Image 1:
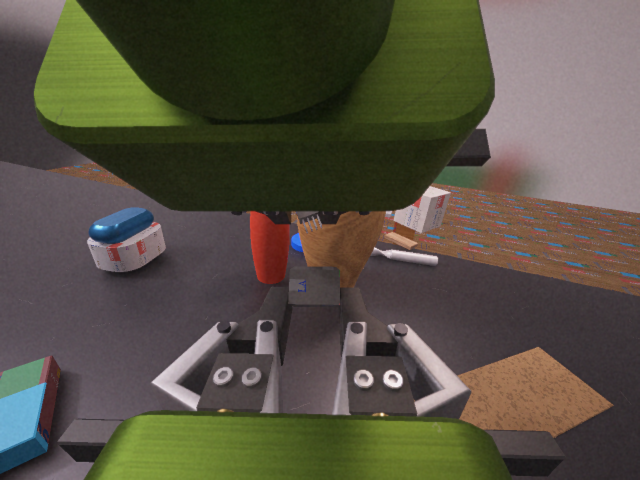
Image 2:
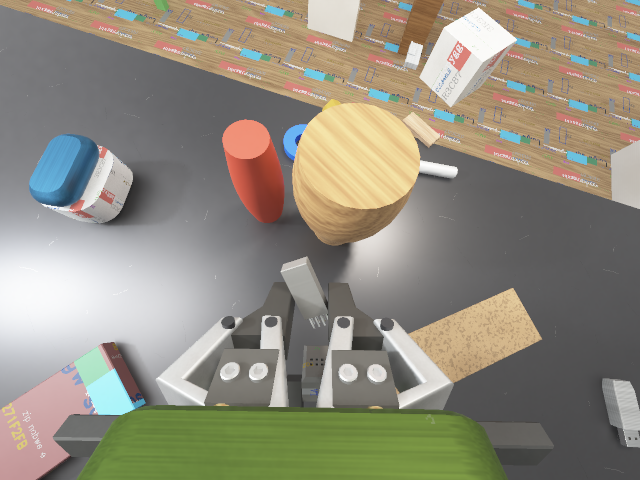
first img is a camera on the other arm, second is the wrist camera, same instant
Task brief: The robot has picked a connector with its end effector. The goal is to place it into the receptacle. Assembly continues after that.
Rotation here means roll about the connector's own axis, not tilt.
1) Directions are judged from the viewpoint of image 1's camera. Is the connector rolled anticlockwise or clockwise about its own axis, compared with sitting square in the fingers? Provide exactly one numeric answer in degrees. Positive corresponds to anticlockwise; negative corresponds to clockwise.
1
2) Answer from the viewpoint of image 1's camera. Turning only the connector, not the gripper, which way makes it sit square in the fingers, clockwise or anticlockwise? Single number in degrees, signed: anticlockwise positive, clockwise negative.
-1
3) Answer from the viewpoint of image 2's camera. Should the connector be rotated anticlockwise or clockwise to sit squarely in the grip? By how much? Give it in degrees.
1° anticlockwise
